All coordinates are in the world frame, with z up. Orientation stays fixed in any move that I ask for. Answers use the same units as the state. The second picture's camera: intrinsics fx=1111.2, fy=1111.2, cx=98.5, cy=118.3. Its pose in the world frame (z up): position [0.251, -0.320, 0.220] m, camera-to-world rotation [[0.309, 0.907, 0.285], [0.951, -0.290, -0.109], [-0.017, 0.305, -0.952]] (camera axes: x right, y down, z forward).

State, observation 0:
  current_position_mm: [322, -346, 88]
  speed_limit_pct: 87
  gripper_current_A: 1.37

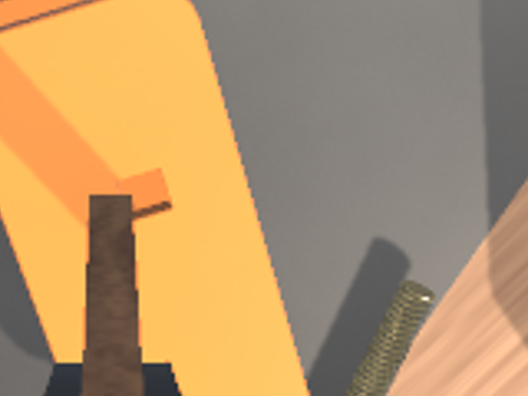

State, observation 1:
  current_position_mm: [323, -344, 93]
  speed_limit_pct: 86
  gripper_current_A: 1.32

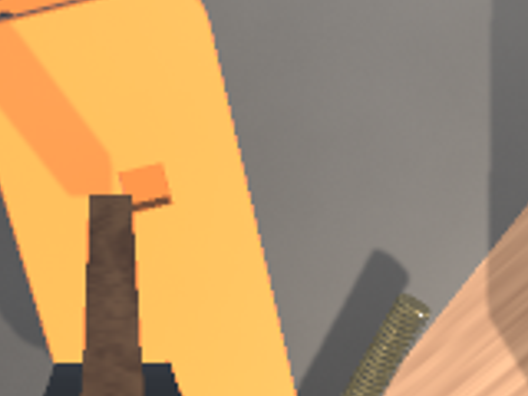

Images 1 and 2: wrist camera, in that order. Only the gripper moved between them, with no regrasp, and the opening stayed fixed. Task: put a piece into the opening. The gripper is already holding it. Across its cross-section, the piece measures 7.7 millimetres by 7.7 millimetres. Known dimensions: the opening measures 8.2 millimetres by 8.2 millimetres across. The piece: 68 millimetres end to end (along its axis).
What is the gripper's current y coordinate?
-344
